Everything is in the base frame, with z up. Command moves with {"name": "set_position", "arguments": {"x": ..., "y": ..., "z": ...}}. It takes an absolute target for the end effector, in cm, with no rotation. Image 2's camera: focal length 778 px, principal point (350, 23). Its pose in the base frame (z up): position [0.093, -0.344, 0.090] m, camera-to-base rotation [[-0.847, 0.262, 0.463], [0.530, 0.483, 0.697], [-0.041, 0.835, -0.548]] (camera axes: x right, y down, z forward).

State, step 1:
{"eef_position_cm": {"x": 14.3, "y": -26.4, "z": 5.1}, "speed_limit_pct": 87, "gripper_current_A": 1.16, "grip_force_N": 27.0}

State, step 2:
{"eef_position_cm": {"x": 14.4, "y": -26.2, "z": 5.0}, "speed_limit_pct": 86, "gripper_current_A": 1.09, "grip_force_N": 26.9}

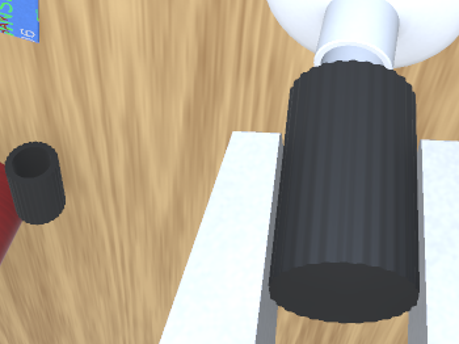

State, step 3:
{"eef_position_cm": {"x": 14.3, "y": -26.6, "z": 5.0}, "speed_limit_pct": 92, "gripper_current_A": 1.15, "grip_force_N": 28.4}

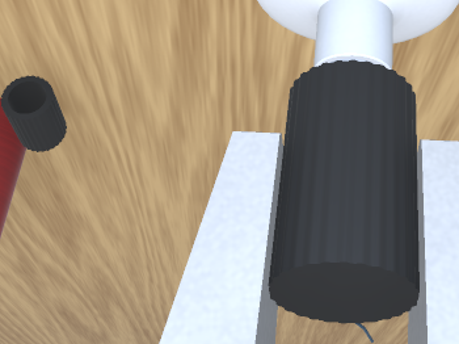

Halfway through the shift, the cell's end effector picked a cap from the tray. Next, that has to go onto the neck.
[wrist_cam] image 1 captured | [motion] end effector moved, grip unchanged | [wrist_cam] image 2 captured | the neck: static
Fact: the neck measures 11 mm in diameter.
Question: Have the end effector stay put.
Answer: {"name": "set_position", "arguments": {"x": 14.3, "y": -26.6, "z": 5.0}}

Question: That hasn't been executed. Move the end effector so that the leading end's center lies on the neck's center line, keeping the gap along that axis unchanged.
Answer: {"name": "set_position", "arguments": {"x": 14.3, "y": -26.6, "z": 5.0}}

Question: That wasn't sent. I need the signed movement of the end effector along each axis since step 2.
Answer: {"x": -0.1, "y": -0.4, "z": 0.0}
